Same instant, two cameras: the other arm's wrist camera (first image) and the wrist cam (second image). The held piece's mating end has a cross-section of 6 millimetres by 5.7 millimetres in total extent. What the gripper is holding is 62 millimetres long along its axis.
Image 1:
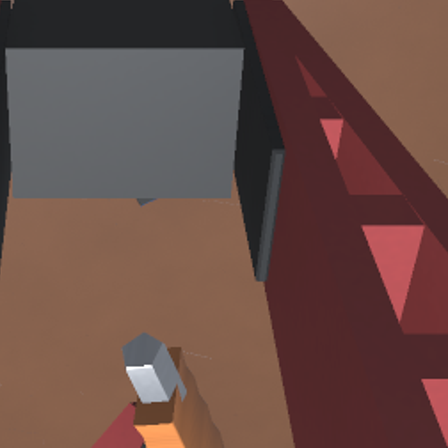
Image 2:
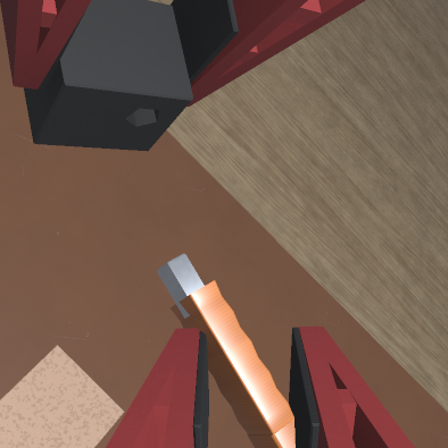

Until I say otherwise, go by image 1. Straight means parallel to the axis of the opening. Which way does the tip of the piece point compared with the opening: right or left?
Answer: Left

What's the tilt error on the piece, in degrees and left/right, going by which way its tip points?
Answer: 21° left

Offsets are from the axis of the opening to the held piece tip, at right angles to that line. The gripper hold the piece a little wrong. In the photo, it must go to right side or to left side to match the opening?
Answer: Right side

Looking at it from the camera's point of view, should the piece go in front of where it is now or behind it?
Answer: behind

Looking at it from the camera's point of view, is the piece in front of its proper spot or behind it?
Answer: front

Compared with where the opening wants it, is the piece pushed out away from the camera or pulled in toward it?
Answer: Pulled in
